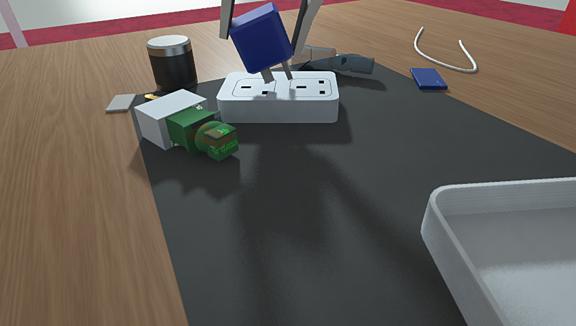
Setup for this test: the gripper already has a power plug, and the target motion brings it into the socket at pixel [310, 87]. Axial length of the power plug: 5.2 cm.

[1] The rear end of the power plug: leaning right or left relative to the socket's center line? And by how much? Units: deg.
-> left, 20 degrees
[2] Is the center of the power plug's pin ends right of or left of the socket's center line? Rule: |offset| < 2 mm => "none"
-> left
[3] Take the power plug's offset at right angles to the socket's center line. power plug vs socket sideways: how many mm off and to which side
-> 26 mm, left
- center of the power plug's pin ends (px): (278, 78)
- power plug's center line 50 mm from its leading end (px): (253, 18)
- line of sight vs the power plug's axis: 70 degrees
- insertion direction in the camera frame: [0.02, 0.81, 0.58]
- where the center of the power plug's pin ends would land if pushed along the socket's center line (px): (278, 87)
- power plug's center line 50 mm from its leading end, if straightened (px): (275, 13)
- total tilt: 20 degrees
